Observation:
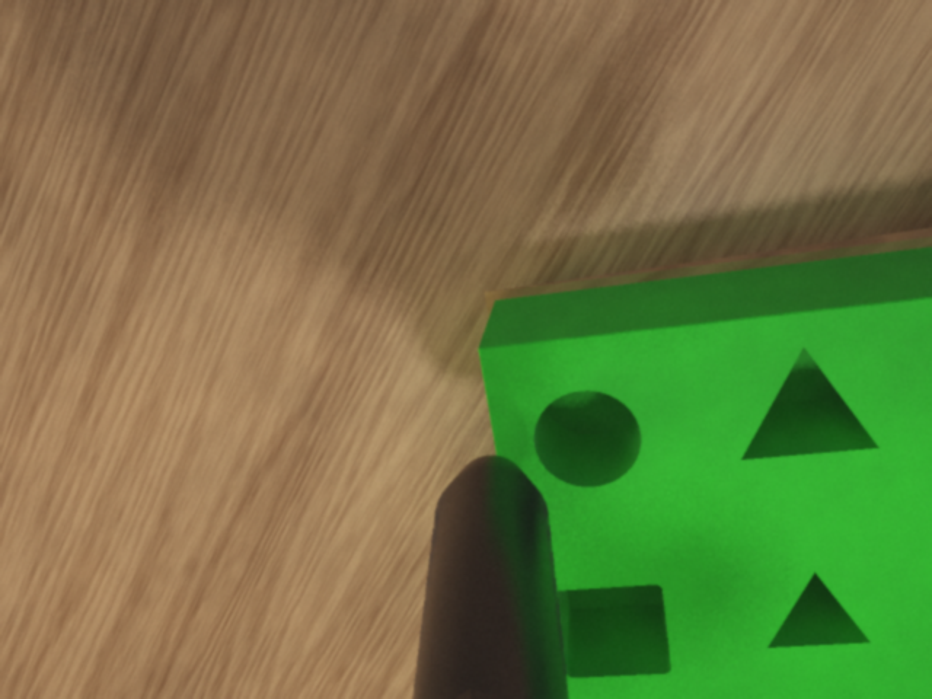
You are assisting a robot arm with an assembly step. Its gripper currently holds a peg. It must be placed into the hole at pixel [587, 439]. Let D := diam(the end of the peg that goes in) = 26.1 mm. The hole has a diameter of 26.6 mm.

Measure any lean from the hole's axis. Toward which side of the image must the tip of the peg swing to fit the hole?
Right
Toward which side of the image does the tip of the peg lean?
Left
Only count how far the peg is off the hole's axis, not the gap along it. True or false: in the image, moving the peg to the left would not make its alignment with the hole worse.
False
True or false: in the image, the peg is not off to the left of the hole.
False
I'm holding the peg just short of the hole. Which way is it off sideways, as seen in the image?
Left.
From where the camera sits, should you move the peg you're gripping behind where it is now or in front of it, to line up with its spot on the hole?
In front
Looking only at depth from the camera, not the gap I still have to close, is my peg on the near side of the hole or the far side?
It's on the far side.
